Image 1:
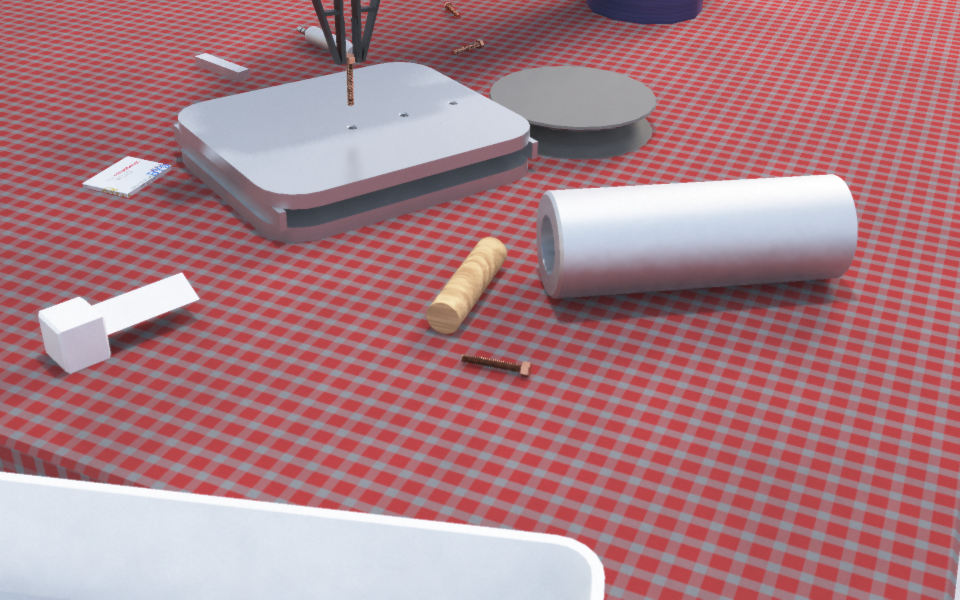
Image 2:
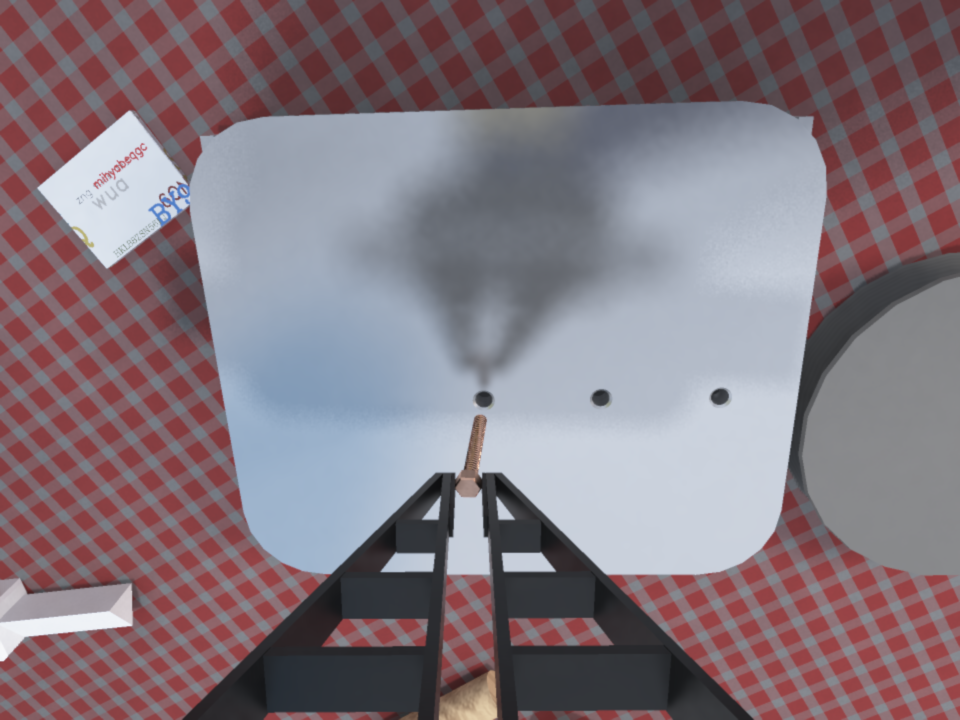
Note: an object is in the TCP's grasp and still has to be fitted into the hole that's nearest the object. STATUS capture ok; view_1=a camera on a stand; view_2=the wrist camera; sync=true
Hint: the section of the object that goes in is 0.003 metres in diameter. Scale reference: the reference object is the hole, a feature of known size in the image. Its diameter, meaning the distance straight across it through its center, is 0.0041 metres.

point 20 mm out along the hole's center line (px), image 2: x=480, y=439
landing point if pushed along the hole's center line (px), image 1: x=351, y=127
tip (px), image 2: x=480, y=419
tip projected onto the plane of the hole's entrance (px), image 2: x=482, y=399
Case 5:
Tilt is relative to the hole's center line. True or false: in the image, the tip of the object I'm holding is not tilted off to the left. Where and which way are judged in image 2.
True
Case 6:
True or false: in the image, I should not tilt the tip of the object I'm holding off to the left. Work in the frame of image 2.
False
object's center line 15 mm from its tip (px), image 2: x=472, y=460
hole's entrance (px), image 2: x=483, y=400
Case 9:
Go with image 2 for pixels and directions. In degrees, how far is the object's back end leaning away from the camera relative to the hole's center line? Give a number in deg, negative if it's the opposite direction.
8
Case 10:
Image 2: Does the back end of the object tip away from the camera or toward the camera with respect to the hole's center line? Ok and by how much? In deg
8 degrees away
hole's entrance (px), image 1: x=352, y=127
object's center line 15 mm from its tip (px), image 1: x=349, y=74
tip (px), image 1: x=350, y=104
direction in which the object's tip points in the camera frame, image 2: [0.10, -0.47, 0.88]
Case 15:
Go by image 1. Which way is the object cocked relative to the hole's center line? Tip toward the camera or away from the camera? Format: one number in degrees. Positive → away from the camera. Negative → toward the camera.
8
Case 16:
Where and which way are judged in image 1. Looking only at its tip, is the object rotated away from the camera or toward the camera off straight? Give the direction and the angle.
Away from the camera, 8°
